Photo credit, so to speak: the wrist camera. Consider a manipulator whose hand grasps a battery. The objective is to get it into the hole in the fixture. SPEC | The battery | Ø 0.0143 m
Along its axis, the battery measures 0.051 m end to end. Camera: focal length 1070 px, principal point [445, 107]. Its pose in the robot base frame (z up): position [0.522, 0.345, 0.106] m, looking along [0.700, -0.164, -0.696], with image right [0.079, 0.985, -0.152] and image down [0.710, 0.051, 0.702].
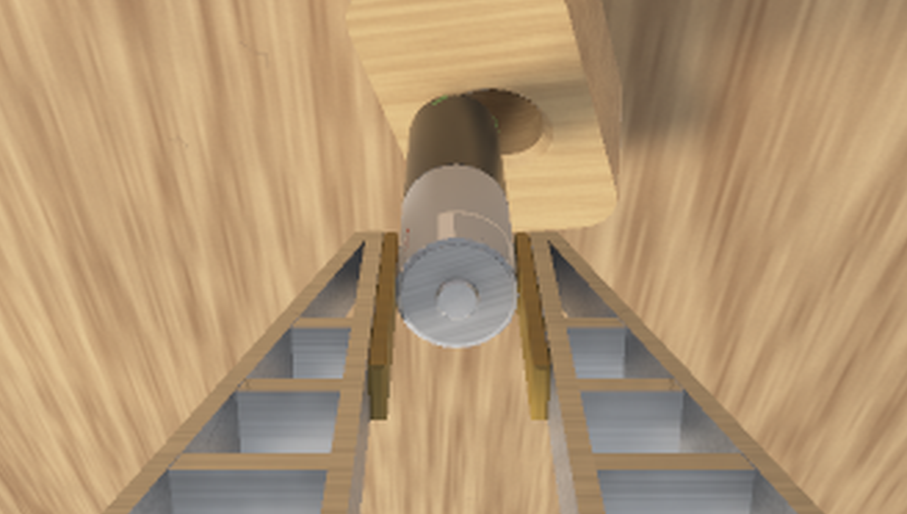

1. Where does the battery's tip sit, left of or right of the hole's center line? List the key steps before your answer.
Leading end at [453, 136], hole at [495, 130]
Gap along the axis ≈ 3.9 mm
Pushed straight in, it lands at [457, 118]
Its miss has a component of 39.5 px left
Scale that way ≈ 6.21 px/mm
Offset = 39.5 / 6.21 = 6.4 mm
=> Left
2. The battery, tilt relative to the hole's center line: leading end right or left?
Left
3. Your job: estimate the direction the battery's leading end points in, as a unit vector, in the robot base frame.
[0.42, -0.17, -0.89]
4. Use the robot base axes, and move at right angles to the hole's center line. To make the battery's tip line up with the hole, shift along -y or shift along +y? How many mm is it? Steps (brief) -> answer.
Move right ≈ 6.4 mm, along [0.18, 0.98, 0.00]
Move farther from the camera ≈ 1.0 mm, along [0.98, -0.18, 0.00]
y: 6.4 × 0.98 + 1.0 × -0.18 = 6.1 mm
=> +y, 6.1 mm
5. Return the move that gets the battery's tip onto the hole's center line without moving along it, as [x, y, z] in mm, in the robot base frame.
[2.1, 6.1, 0.0]
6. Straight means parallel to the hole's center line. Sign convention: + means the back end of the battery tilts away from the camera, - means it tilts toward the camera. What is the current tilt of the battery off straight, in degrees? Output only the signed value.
-26
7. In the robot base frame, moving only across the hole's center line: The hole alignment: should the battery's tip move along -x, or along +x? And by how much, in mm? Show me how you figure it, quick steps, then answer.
Move right ≈ 6.4 mm, along [0.18, 0.98, 0.00]
Move farther from the camera ≈ 1.0 mm, along [0.98, -0.18, 0.00]
x: 6.4 × 0.18 + 1.0 × 0.98 = 2.1 mm
=> +x, 2.1 mm
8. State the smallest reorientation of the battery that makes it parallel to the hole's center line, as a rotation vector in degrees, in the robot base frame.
[10, 25, 0]
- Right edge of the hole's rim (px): [542, 138]
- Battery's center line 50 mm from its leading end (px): [457, 295]
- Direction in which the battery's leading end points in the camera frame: [0.00, -0.34, 0.94]
